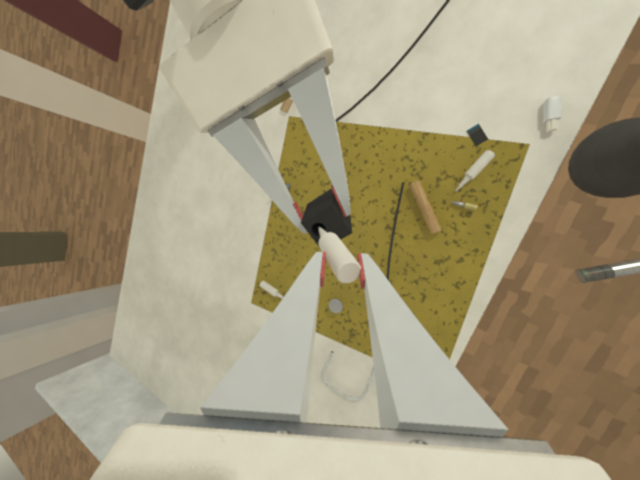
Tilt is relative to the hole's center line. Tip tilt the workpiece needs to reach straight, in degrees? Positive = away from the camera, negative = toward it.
-6°

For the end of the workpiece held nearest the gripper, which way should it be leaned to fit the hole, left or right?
left

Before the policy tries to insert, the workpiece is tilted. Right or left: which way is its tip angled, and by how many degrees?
Left, 17 degrees

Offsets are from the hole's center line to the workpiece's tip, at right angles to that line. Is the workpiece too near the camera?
Yes

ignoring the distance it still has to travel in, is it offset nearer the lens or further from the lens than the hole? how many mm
nearer the lens, 1.6 mm
